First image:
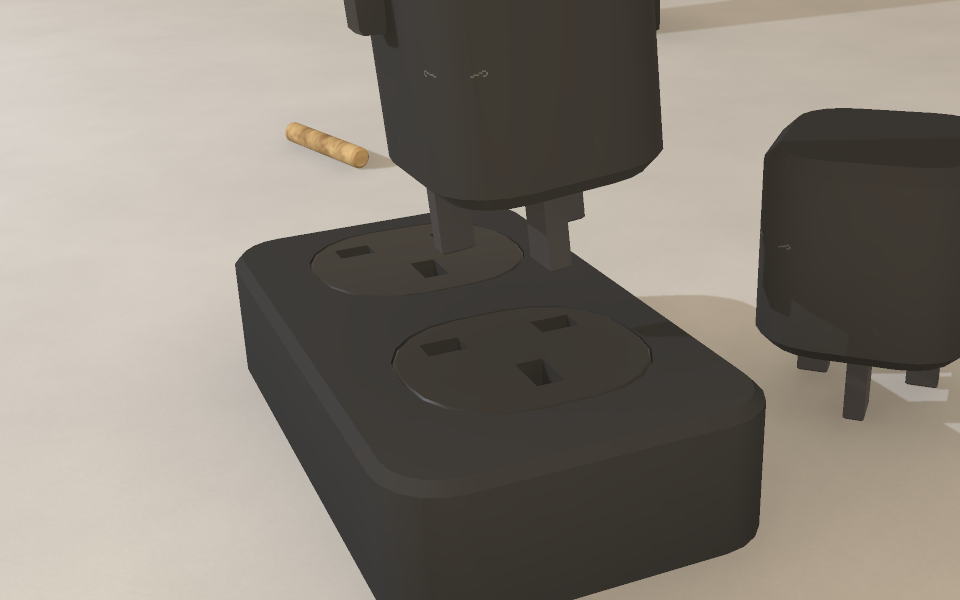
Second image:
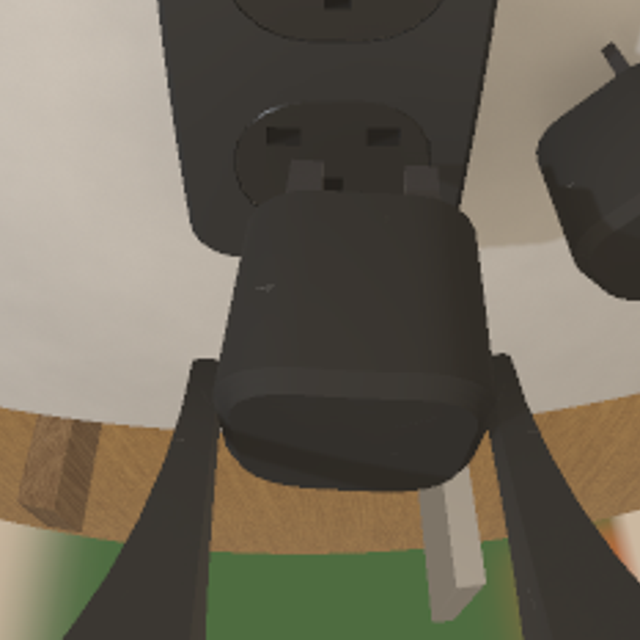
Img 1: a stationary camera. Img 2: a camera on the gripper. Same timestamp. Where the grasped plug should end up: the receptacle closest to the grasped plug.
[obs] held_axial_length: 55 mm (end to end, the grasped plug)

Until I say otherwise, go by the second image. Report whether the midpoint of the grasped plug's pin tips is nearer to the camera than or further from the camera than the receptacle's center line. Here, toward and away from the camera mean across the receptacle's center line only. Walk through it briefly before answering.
The second image: tip at [361, 202], receptacle at [332, 168]
The first image: tip at [532, 250], receptacle at [521, 355]
Let g be the gap along the axis, d the offset away from the second image's camera, and s the offset to the right in the second image
s ≈ 5.8 mm
In the second image it looks 7.3 mm out along the axis: 0.69 g + 0.72 d - 0.02 s = 7.3
In the first image it looks 18.4 mm out along the axis: 0.9 g - 0.38 d + 0.2 s = 18.4
Solving: g = 16.7 mm, d = -5.7 mm
Answer: Nearer
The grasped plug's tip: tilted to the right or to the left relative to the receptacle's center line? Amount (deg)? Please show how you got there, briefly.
Tip at [361, 202]
50 mm back along its center line: [352, 426]
If it were straight, that would be at [378, 427]
The difference has a component of 26.1 px to the left
At about 6.55 px/mm, that's 26.1 / 6.55 = 4.0 mm
Its tail end leans asin(4.0 / 50) = 5° that way, so its tip points to the right
Answer: Right, 5 degrees
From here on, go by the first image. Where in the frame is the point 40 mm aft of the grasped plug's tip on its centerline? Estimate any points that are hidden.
[508, 23]
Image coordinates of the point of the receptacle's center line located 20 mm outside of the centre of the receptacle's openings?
[518, 248]
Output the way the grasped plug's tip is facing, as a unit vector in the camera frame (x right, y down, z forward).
[0.12, 0.91, 0.40]
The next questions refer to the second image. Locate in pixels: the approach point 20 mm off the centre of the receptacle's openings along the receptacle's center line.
[334, 234]
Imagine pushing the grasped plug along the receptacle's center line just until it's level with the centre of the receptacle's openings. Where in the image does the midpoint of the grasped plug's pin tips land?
[357, 148]
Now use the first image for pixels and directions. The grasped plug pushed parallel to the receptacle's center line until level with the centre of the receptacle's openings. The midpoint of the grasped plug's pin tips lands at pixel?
[535, 336]
